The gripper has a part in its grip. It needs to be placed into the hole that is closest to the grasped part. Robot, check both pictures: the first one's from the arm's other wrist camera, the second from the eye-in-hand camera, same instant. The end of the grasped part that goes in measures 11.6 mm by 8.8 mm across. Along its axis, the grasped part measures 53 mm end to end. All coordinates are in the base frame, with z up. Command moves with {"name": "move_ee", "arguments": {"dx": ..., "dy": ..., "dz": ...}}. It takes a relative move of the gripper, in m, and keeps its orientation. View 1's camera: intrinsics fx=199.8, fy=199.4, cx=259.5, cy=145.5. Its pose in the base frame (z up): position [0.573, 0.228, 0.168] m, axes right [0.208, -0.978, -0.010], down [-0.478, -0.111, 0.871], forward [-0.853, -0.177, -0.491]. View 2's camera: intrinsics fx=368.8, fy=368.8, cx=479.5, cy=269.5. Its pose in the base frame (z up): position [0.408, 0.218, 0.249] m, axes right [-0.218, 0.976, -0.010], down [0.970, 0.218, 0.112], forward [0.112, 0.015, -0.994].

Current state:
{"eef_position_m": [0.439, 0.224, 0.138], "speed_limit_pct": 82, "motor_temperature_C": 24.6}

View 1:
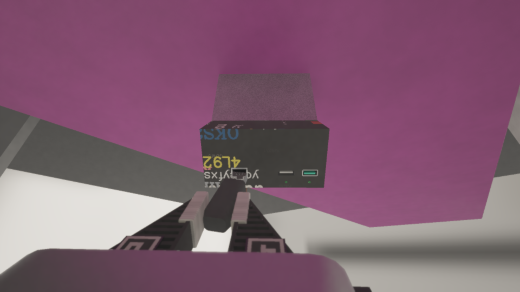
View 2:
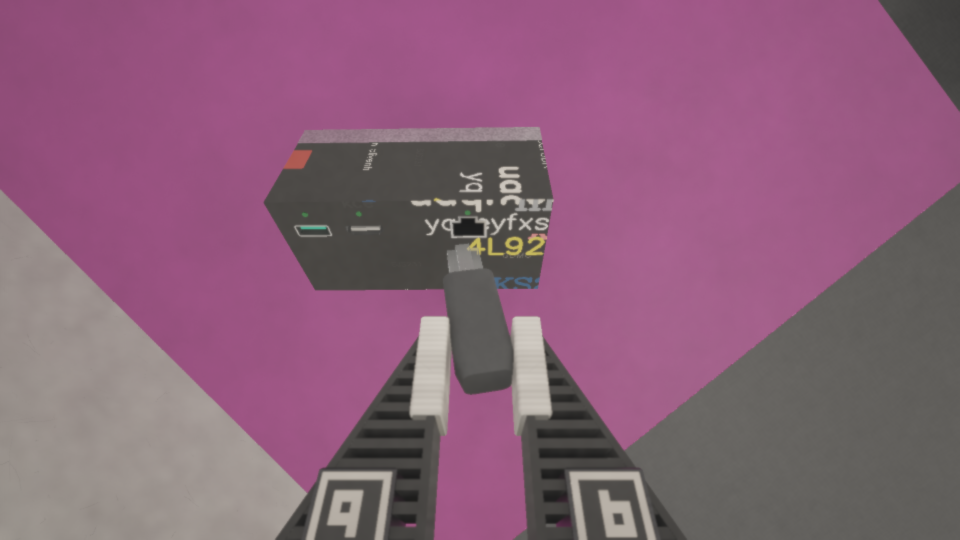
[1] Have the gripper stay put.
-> {"name": "move_ee", "arguments": {"dx": 0.000, "dy": 0.000, "dz": 0.000}}
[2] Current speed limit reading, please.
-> 82%
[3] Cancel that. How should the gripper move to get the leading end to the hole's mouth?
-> {"name": "move_ee", "arguments": {"dx": -0.010, "dy": 0.000, "dz": -0.006}}
